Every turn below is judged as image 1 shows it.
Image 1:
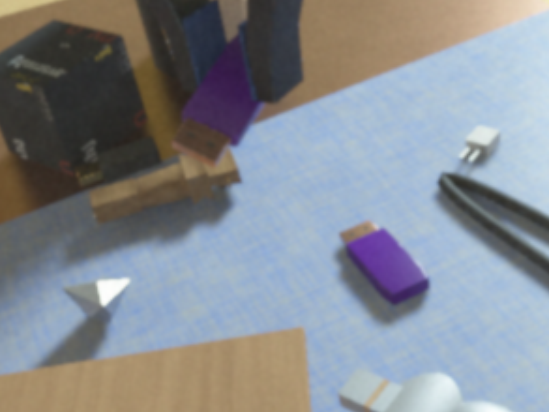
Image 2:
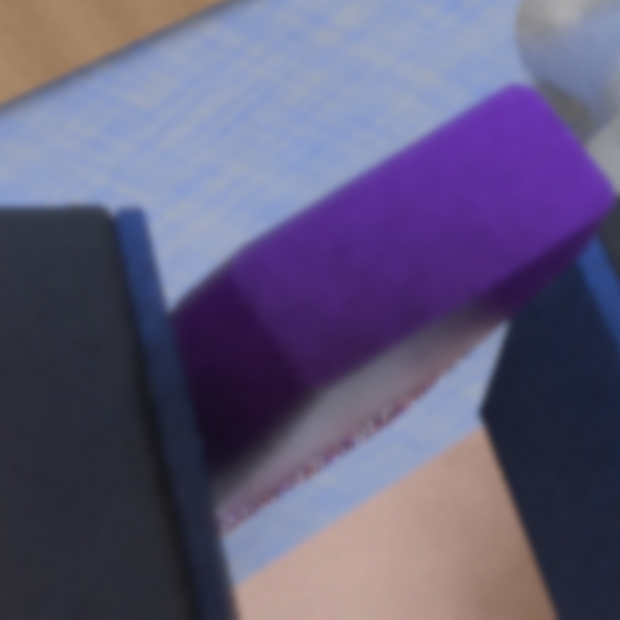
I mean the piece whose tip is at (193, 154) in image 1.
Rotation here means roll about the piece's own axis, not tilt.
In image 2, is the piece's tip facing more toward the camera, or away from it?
Away
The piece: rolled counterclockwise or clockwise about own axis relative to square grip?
Clockwise
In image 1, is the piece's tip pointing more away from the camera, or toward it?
Toward
